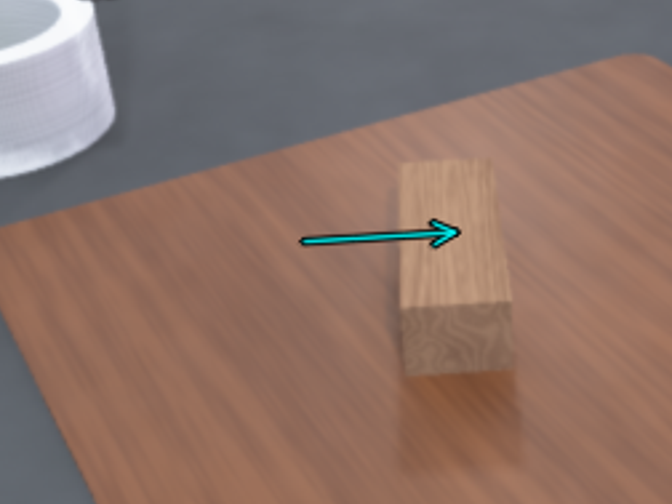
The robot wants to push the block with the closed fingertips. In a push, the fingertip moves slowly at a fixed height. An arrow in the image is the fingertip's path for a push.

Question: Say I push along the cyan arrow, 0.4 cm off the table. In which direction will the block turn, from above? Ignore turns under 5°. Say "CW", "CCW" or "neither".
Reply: CW

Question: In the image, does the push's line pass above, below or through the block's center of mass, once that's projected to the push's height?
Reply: Above it

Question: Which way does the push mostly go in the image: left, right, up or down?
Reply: right

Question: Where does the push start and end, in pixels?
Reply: From [303, 241] to [455, 232]
